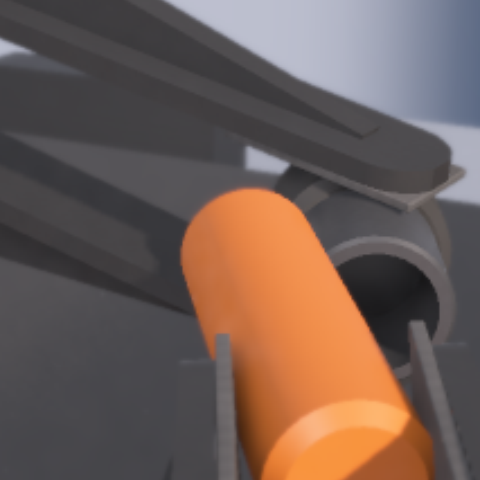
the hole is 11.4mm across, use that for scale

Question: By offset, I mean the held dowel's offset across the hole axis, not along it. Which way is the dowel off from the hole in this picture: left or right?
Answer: left
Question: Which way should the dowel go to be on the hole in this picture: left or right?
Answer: right
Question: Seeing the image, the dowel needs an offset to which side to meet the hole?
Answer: The right
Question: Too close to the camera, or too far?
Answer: Too close.
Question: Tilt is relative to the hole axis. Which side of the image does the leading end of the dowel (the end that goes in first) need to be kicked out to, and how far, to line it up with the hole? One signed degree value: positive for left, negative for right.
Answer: -8°
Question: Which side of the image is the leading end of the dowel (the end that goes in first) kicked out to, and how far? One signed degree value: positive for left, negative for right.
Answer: 8°
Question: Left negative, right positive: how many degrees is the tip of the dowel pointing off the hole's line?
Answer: -8°
